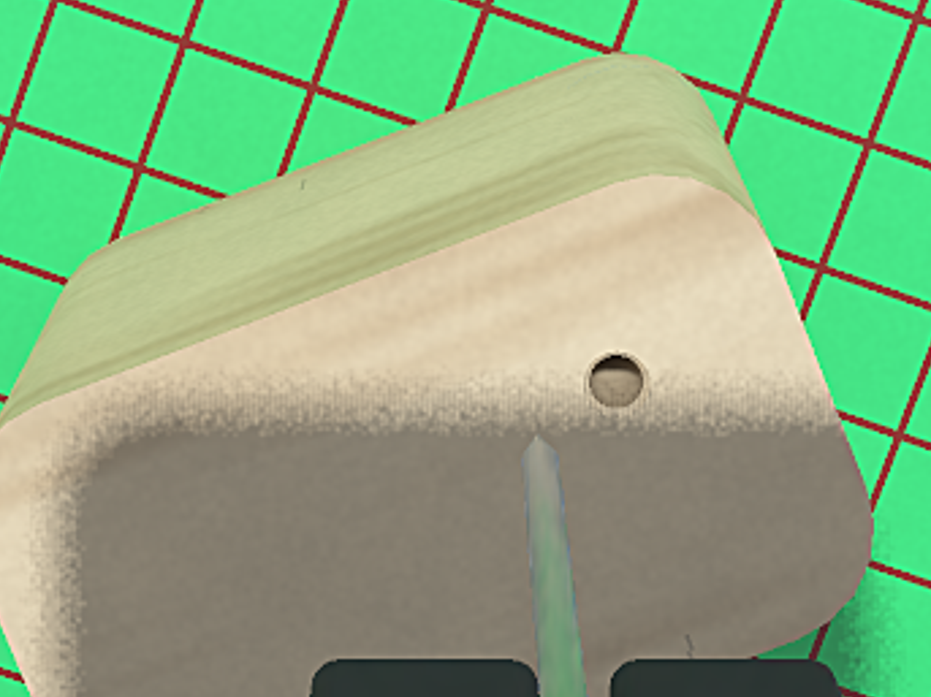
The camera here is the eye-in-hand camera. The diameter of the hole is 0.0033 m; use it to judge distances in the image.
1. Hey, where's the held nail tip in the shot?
(537, 437)

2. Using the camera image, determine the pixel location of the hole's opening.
(616, 384)

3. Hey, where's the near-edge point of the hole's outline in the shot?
(612, 358)

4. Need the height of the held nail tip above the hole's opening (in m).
0.0055

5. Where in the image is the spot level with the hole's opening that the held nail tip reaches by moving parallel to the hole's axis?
(533, 396)

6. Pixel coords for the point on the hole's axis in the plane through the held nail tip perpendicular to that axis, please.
(624, 424)

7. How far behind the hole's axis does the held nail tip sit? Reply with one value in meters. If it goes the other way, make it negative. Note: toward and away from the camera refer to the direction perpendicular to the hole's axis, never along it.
0.0000

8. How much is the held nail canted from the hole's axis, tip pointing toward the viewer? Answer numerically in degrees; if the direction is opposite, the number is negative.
0

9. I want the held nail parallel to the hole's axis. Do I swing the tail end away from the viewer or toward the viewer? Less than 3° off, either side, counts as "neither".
neither

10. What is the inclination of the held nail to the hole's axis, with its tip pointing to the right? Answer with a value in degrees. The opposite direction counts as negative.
0

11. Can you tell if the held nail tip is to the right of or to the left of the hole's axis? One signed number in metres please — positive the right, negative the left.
-0.0050

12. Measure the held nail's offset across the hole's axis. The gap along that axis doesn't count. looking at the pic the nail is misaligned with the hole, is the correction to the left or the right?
to the right
